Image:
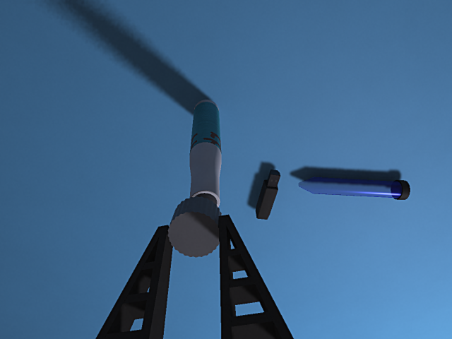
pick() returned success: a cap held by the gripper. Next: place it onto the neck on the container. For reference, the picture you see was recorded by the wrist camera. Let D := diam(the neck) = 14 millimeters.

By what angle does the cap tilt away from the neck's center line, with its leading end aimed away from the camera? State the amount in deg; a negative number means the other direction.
14.3

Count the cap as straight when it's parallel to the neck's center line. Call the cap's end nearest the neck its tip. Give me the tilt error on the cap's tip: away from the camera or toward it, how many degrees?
Away from the camera, 14.3°

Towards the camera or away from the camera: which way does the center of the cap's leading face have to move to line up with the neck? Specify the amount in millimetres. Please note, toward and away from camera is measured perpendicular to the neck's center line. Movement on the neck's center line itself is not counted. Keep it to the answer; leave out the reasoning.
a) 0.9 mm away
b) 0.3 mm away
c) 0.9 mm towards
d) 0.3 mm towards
c

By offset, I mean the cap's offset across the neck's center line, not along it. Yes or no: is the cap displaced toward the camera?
No

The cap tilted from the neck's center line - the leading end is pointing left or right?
right

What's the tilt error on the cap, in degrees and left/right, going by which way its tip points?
5.0° right
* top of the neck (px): (204, 202)
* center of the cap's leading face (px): (198, 218)
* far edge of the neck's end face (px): (204, 213)
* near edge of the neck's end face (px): (205, 190)
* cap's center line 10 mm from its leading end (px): (195, 230)
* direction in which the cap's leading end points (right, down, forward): [0.05, -0.36, 0.93]
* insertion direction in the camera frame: [-0.03, -0.58, 0.81]
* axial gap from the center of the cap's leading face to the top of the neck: 9.3 mm
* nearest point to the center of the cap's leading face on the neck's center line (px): (204, 216)
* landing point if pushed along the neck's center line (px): (198, 204)
